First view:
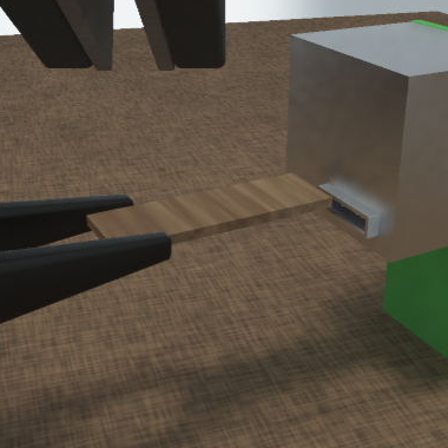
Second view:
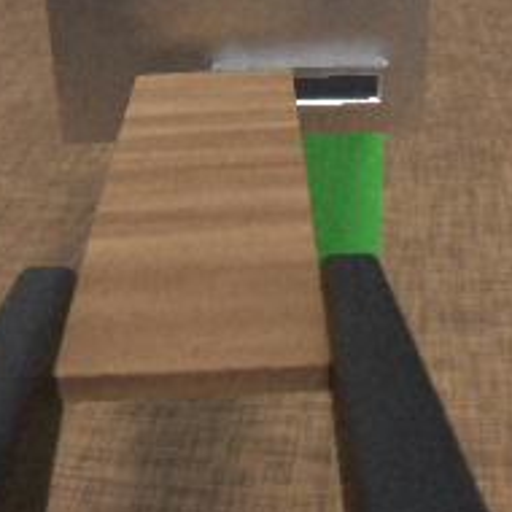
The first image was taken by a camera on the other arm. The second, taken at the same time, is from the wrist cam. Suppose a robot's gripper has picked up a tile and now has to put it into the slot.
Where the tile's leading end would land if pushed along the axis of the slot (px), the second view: (215, 75)
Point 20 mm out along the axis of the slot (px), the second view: (307, 137)
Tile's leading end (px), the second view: (214, 80)
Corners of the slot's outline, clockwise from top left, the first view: (319, 191), (364, 220), (363, 232), (318, 203)
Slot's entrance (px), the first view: (340, 211)

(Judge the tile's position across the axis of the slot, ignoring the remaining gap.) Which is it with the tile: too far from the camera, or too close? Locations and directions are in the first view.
Too far from the camera, 11 mm.

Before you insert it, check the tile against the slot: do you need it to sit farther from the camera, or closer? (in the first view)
Closer
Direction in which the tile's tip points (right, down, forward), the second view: [-0.10, -0.54, 0.84]
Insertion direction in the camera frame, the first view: [0.87, -0.19, 0.45]
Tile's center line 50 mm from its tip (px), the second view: (202, 228)
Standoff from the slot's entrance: 3 mm
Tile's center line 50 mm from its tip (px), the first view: (184, 217)
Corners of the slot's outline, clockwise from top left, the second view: (222, 80), (378, 75), (378, 99), (223, 104)
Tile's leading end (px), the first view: (311, 189)
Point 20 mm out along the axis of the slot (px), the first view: (291, 222)

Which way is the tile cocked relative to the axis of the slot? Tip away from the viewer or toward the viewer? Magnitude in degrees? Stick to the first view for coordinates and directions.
0°

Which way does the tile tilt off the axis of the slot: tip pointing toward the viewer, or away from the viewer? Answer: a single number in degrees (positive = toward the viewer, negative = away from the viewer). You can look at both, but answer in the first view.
0
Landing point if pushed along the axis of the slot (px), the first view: (317, 187)
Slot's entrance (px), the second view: (300, 89)

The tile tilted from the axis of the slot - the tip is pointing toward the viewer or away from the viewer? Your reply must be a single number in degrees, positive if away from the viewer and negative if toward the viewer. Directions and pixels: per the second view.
0
